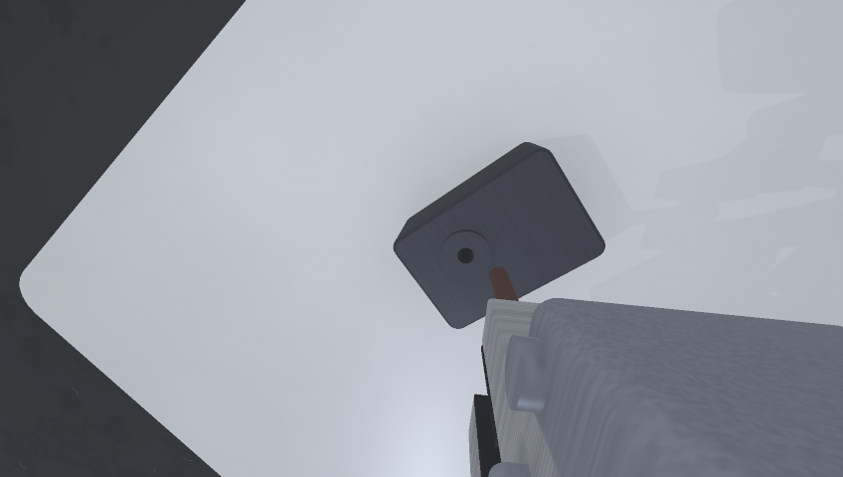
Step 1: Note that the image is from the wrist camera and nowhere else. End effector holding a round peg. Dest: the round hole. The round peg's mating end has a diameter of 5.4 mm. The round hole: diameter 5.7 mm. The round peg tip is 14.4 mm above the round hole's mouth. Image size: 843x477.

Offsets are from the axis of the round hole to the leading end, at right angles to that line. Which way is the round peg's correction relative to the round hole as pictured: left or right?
Left
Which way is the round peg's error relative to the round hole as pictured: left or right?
Right
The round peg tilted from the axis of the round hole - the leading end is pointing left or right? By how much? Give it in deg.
Left, 3°
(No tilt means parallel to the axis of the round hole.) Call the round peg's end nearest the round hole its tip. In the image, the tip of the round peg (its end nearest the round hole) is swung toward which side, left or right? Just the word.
left
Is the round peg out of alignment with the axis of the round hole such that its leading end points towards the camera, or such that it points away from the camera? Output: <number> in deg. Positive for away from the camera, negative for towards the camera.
1
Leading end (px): [498, 275]
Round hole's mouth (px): [465, 255]
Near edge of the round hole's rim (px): [464, 248]
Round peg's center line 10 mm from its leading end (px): [503, 290]
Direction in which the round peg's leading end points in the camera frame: [0.07, -0.30, 0.95]
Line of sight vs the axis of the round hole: 22°
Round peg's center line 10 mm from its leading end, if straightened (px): [501, 291]
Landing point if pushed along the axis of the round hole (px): [494, 257]
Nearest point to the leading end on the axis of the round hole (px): [465, 273]
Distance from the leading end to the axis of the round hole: 9.6 mm
